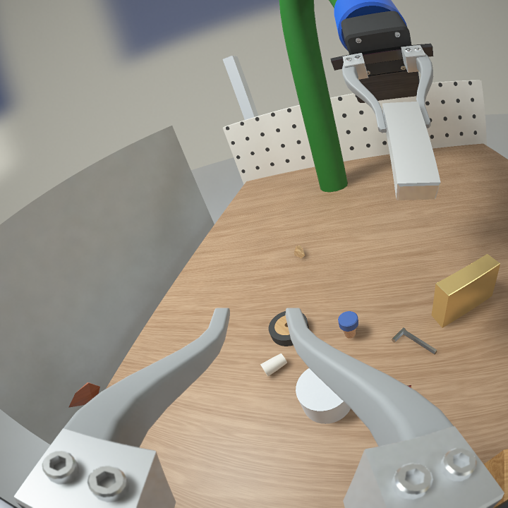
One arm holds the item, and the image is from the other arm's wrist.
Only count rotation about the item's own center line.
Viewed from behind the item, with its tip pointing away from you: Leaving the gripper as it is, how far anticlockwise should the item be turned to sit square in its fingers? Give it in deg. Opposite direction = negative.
-4.7
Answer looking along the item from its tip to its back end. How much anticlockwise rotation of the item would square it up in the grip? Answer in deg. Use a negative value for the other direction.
4.7
